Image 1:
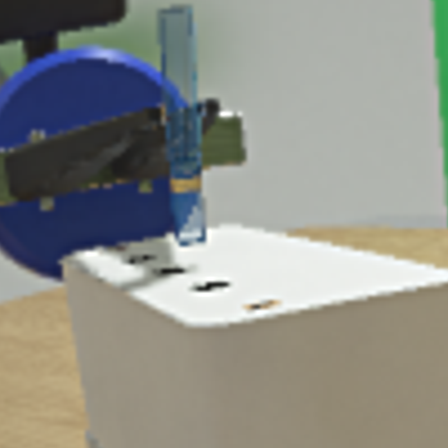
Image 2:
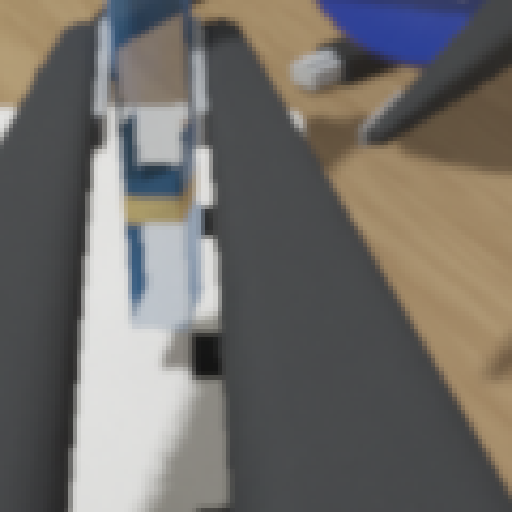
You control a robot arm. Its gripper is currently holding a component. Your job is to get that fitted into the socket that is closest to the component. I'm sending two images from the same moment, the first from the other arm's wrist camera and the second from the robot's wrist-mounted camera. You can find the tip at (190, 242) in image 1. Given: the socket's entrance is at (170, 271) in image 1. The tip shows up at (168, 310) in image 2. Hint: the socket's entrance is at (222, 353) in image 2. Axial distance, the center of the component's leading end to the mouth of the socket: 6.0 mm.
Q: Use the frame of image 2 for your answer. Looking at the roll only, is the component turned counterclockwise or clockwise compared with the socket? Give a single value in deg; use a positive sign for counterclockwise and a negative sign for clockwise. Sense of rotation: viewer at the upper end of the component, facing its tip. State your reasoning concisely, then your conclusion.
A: Across its tip, its midline runs from (140, 309) to (196, 311)
Matched to the socket, that would run from (140, 311) to (196, 308)
So it's rolled about 11° clockwise
=> -11
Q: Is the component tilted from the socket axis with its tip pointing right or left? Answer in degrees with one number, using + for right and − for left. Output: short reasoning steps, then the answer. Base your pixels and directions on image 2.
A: Tip at (168, 310)
30 mm back along its center line: (152, 55)
If it were straight, that would be at (161, 59)
The difference has a component of 8.8 px left
At about 9.66 px/mm, that's 8.8 / 9.66 = 0.9 mm
Its upper end leans asin(0.9 / 30) = 2° that way, so its tip points right
=> 2
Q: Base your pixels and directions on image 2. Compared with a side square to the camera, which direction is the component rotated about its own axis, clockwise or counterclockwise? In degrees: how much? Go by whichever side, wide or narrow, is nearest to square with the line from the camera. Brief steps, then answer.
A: Across its tip, its midline runs from (140, 309) to (196, 311)
Square to the camera, that would run from (140, 311) to (196, 308)
So it's rolled about 13° clockwise
=> clockwise, 13 degrees
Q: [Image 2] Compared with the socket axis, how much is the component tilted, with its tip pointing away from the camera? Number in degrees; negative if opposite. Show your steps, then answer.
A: If it were straight, the component would be seen about 59° from end-on
It's seen about 62° from end-on
Its upper end leans 62 - 59 = 3° away from the camera, so its tip points toward the camera
=> -3
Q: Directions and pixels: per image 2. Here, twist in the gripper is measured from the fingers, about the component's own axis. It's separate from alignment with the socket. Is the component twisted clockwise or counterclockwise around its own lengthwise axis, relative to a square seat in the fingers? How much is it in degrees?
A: clockwise, 11 degrees
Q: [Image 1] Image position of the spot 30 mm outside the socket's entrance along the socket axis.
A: (154, 146)
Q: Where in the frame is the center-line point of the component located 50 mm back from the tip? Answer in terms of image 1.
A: (176, 33)
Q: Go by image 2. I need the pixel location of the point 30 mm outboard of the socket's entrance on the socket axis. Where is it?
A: (220, 111)
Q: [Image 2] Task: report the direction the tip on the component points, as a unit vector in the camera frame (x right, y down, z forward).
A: [0.06, 0.98, 0.21]
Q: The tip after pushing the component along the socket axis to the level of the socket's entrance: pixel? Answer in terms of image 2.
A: (169, 355)
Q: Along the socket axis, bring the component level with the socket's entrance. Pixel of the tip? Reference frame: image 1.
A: (194, 266)
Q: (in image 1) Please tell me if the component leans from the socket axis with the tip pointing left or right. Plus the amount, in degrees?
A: left, 2 degrees
